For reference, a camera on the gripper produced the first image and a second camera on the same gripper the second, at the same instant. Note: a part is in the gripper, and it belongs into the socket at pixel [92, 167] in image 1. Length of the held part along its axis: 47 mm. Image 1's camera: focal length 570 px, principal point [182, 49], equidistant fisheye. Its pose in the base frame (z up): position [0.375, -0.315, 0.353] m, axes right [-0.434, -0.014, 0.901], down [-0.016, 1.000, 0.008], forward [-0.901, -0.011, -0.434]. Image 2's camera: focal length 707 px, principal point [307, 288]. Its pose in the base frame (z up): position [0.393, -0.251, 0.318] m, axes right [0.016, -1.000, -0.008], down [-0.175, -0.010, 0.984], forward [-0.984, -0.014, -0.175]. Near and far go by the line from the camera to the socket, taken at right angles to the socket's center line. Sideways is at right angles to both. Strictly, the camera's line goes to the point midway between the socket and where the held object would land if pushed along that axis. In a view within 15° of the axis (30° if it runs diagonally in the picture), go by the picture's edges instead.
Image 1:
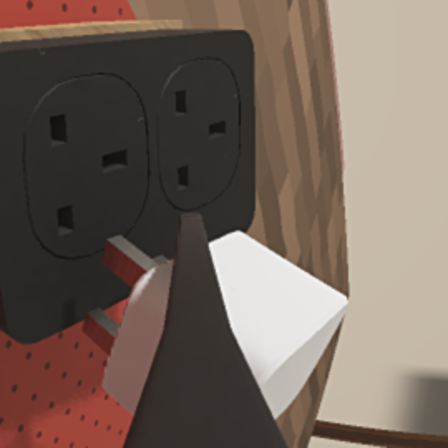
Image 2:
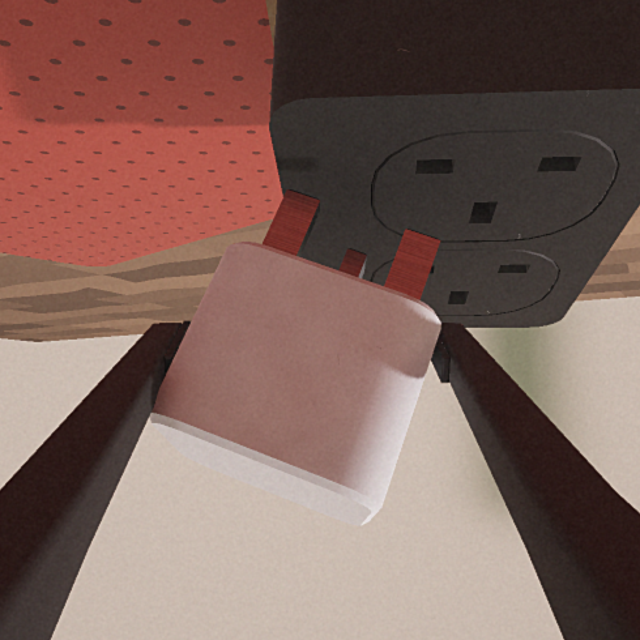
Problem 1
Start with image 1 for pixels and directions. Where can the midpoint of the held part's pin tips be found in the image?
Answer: [127, 272]
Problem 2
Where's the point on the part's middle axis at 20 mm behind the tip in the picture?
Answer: [188, 321]
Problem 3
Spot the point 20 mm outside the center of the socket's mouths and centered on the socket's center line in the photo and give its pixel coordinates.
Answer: [153, 182]
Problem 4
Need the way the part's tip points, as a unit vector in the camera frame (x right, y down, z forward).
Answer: [-0.73, -0.36, 0.58]
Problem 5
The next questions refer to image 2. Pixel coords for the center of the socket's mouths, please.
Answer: [488, 193]
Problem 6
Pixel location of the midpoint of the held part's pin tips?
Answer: [359, 241]
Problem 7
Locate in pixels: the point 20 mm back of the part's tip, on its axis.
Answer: [322, 335]
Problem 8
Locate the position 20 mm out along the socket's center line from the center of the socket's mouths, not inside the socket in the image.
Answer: [497, 287]
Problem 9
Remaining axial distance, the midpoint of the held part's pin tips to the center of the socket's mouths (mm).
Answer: 10.4 mm
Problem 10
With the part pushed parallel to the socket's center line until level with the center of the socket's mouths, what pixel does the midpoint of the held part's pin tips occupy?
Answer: [359, 194]
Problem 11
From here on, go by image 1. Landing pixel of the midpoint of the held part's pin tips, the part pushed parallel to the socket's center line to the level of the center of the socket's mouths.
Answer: [97, 260]
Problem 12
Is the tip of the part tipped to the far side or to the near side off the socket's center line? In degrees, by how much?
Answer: 10 degrees to the near side
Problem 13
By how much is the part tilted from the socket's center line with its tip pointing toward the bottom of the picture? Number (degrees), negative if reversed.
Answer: -17
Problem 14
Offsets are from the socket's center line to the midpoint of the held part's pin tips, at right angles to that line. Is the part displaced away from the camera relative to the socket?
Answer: Yes
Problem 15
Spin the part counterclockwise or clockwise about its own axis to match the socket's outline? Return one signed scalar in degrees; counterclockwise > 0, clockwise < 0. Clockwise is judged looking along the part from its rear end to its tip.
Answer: 4
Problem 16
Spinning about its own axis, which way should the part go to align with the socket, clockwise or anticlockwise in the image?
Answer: It should go anticlockwise.
